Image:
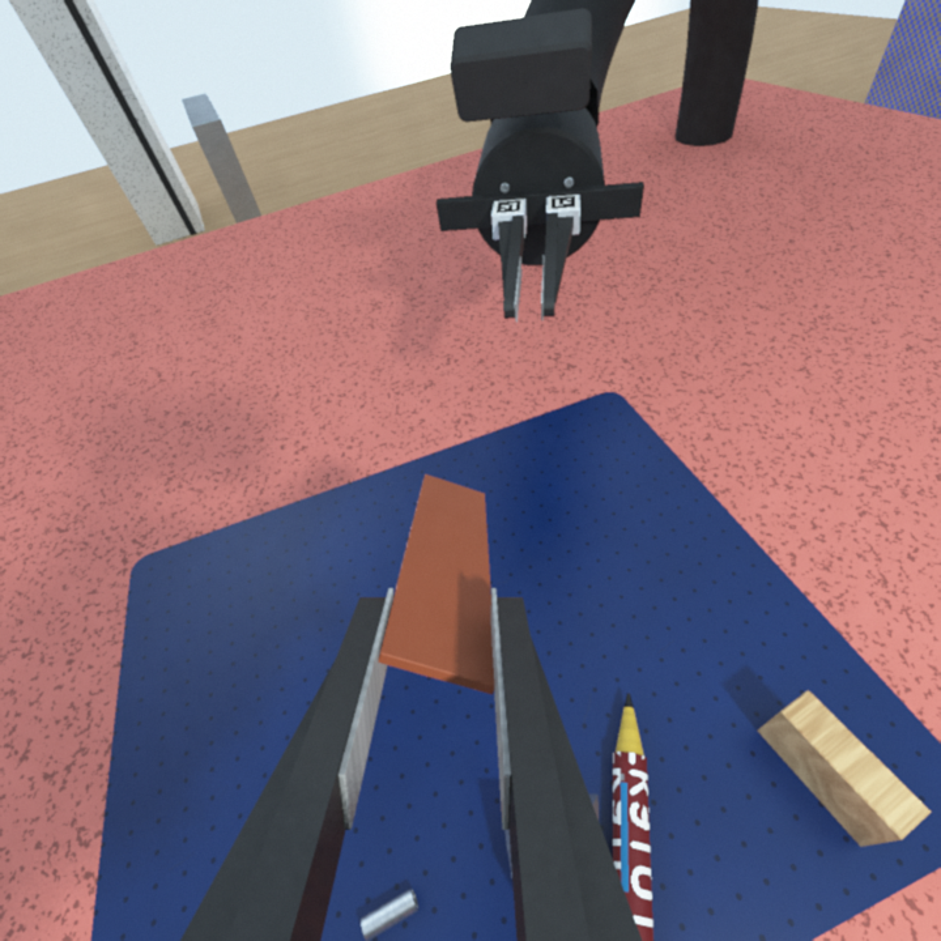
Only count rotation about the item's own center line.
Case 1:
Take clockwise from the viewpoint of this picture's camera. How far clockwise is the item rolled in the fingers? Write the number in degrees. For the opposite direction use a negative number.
20
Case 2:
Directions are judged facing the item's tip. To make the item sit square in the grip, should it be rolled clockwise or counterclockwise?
Clockwise
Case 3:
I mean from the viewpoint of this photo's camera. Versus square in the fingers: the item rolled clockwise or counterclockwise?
Clockwise
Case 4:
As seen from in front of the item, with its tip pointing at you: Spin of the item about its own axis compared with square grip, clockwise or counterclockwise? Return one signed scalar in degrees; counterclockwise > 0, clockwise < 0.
20
